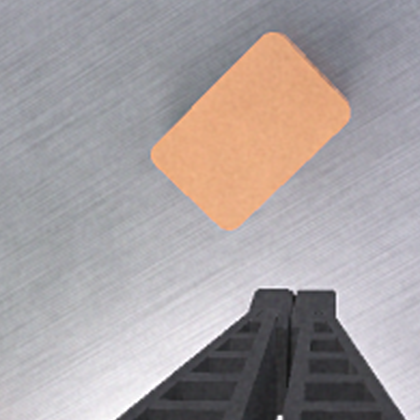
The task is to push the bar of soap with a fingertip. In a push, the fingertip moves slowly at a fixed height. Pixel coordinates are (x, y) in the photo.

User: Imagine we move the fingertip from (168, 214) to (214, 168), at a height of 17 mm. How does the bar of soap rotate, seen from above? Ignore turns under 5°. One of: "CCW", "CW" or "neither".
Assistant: neither
